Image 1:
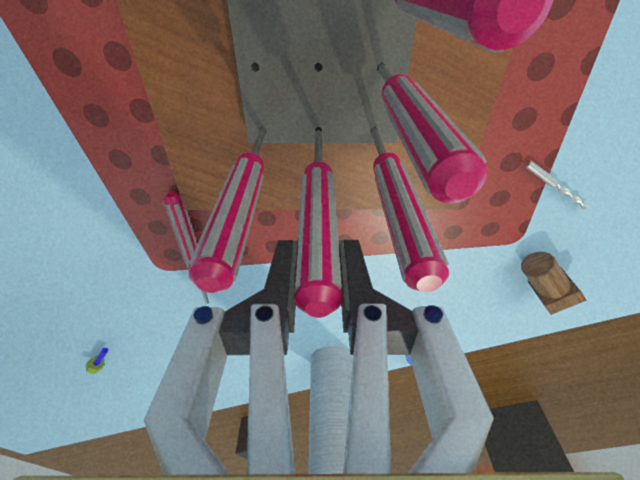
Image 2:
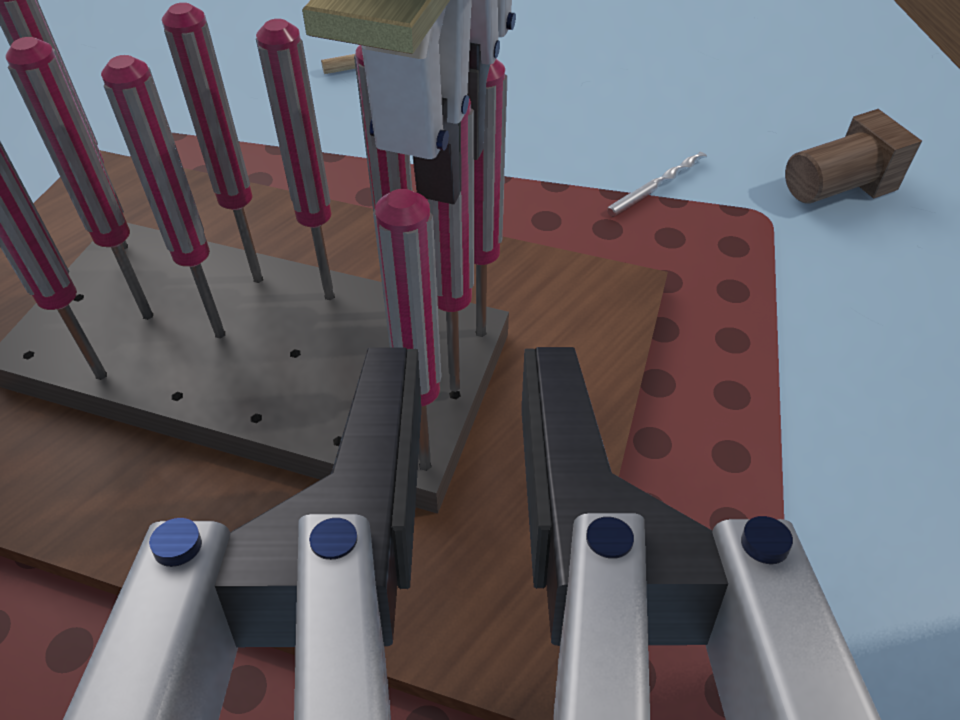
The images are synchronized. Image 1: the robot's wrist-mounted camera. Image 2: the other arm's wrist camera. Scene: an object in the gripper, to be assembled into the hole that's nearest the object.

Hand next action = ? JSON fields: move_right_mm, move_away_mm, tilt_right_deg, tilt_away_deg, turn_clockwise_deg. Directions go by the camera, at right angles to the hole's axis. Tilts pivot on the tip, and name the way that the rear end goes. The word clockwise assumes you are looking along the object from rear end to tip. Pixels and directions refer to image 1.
{"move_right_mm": 0.0, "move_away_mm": 0.0, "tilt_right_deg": 0, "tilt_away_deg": 0, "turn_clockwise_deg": 0}
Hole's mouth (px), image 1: (318, 130)
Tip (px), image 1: (318, 133)
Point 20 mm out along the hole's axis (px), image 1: (318, 144)
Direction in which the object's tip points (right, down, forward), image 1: [0.00, -0.64, 0.77]
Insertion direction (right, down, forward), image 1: [-0.01, -0.64, 0.77]
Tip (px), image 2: (454, 387)
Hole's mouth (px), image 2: (454, 394)
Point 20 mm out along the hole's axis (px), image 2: (453, 361)
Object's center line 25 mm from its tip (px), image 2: (453, 345)
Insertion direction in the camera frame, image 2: [0.00, 0.65, 0.76]
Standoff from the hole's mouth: 4.3 mm
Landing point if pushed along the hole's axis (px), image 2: (454, 394)
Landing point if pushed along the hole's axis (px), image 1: (318, 130)
